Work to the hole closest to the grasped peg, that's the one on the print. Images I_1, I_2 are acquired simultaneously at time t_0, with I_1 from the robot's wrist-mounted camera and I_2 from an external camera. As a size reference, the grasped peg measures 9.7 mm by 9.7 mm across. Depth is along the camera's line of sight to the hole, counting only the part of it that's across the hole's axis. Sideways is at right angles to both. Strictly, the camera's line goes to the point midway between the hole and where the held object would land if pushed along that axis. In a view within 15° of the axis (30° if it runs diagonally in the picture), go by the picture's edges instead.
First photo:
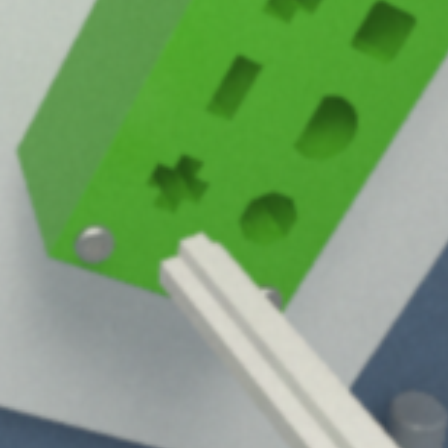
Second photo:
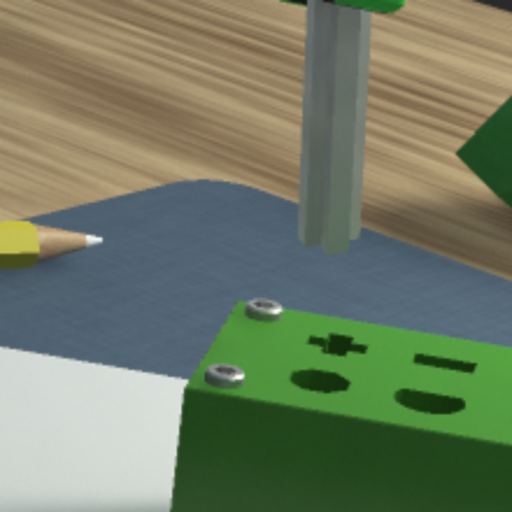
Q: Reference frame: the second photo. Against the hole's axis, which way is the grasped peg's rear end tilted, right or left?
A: Left

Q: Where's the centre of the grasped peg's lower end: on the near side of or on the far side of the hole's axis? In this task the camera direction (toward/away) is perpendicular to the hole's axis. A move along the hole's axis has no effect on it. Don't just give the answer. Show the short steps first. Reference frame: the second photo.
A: The second photo: tip at (328, 236), hole at (337, 344)
The first photo: tip at (188, 262), hole at (178, 183)
Let g be the gap along the axis, d the offset away from the second photo's camera, and s the offset to the right in the second photo
s ≈ -3.7 mm
In the second photo it looks 17.7 mm out along the axis: 0.94 g + 0.34 d = 17.7
In the first photo it looks 10.7 mm out along the axis: 0.55 g - 0.62 d - 0.56 s = 10.7
Solving: g = 18.1 mm, d = 2.1 mm
So: Far side

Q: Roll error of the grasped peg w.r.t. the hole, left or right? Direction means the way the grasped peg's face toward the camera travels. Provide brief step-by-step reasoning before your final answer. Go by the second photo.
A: Across its tip, its midline runs from (301, 240) to (356, 231)
Matched to the hole, that would run from (300, 232) to (357, 240)
So it's rolled about 29° right
So: Right

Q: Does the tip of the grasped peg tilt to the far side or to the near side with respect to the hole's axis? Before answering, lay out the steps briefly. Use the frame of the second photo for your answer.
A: If it were straight, the grasped peg would be seen about 72° from end-on
It's seen about 53° from end-on
Its rear end leans 72 - 53 = 19° to the near side, so its tip points to the far side
So: Far side

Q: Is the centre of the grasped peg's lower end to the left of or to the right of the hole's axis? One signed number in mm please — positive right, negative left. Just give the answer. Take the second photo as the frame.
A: -3.7

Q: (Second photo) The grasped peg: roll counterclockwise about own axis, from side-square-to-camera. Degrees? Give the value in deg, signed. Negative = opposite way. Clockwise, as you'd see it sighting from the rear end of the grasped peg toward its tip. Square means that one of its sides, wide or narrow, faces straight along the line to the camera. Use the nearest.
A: 20
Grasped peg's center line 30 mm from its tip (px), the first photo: (311, 410)
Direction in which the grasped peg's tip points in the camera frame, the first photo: [-0.50, -0.52, 0.69]
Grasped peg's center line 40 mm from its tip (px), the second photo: (338, 36)
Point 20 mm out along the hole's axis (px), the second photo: (351, 232)
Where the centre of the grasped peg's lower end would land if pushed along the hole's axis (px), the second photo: (316, 337)
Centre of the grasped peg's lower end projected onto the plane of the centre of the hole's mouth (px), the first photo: (157, 200)
